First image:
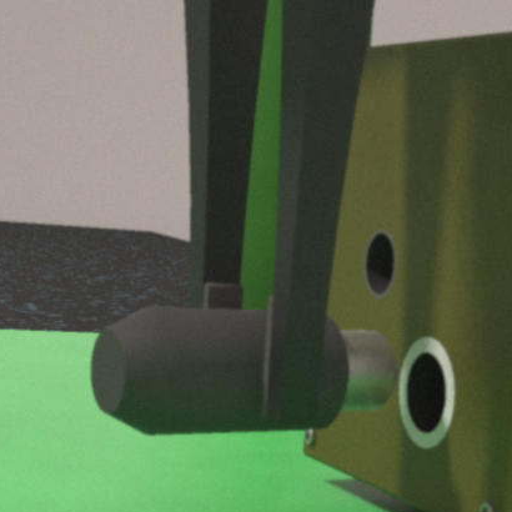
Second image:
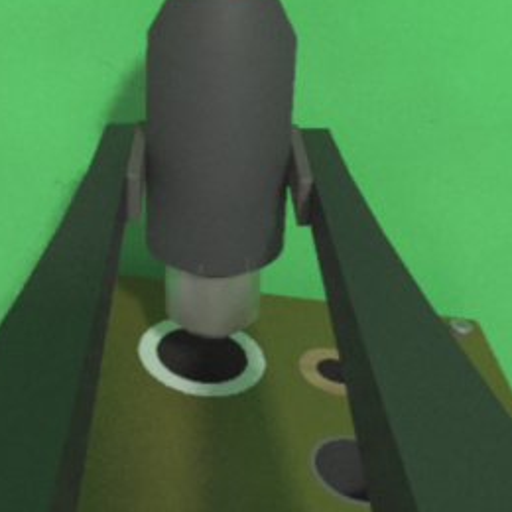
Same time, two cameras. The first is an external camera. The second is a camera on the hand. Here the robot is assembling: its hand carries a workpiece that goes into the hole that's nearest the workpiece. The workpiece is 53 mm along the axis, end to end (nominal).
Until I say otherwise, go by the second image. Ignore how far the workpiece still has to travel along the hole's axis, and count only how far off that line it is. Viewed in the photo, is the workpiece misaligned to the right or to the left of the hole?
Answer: Right
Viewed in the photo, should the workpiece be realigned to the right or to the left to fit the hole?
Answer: Left
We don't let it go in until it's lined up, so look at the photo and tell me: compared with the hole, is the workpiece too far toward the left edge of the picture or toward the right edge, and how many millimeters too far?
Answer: Toward the right edge, 0.6 mm
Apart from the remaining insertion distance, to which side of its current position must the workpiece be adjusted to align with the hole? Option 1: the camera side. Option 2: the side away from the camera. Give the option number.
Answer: 2
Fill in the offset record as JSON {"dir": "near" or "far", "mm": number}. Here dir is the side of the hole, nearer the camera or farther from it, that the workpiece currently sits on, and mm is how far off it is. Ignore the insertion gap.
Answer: {"dir": "near", "mm": 4.0}
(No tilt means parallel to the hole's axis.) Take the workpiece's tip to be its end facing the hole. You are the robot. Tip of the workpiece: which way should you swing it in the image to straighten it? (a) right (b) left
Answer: b
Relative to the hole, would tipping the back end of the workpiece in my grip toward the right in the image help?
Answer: Yes
